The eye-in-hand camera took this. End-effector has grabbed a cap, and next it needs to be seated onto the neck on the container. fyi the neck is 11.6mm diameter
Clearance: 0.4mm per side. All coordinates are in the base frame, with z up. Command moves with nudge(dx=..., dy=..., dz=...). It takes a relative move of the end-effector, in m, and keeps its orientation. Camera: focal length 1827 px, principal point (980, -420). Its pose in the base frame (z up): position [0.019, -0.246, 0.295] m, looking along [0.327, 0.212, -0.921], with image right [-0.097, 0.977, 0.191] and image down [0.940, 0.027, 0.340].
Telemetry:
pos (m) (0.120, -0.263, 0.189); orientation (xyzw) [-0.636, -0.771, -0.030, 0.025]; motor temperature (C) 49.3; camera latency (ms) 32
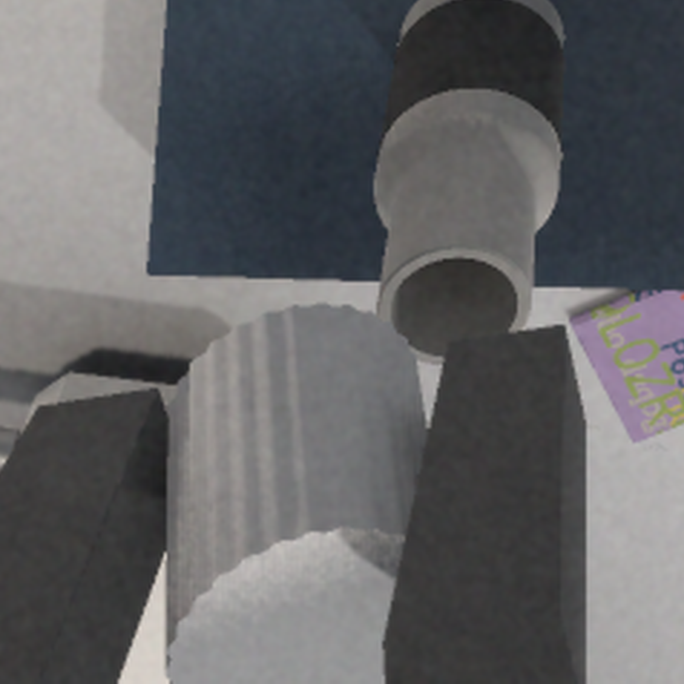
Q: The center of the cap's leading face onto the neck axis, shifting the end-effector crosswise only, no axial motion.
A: nudge(dx=0.000, dy=0.010, dz=0.000)
